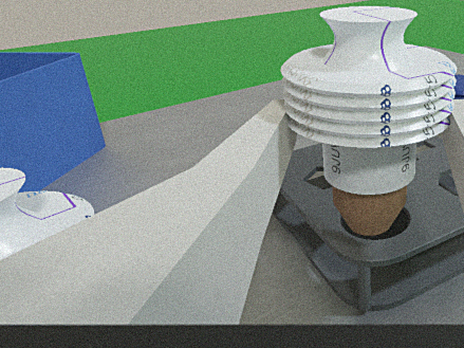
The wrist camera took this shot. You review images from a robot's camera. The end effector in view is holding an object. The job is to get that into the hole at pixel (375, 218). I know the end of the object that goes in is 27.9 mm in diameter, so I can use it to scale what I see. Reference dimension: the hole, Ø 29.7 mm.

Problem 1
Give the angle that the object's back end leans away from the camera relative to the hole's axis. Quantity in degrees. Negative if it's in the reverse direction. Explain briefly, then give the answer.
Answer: If it were straight, the object would be seen about 55° from end-on
It's seen about 55° from end-on
Its back end leans 55 - 55 = 0°
Answer: 0
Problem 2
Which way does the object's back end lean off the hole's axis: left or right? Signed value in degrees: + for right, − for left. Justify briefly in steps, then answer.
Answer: Bottom at (369, 222)
50 mm back along its center line: (369, 101)
If it were straight, that would be at (366, 101)
The difference has a component of 3.0 px right
At about 2.9 px/mm, that's 3.0 / 2.9 = 1.0 mm
Its back end leans asin(1.0 / 50) = 1° that way, so its bottom points left
Answer: 1
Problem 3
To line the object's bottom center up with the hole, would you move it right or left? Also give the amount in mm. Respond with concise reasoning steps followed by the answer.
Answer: Bottom at (369, 222), hole at (375, 218)
Gap along the axis ≈ 14.0 mm
Pushed straight in, it lands at (370, 251)
Its miss has a component of 5.7 px left
Scale that way ≈ 2.35 px/mm
Offset = 5.7 / 2.35 = 2.4 mm
Answer: Right, 2.4 mm
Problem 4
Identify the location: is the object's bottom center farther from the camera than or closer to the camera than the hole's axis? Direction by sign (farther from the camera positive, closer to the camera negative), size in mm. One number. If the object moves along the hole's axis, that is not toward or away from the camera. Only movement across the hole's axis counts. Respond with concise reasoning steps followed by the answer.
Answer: Bottom at (369, 222), hole at (375, 218)
Gap along the axis ≈ 14.0 mm
Pushed straight in, it lands at (370, 251)
Its miss has a component of 33.5 px closer to the camera
Scale that way ≈ 1.44 px/mm
Offset = 33.5 / 1.44 = 23.3 mm
Answer: -23.3
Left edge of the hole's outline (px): (342, 218)
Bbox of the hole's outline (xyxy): [342, 200, 408, 238]
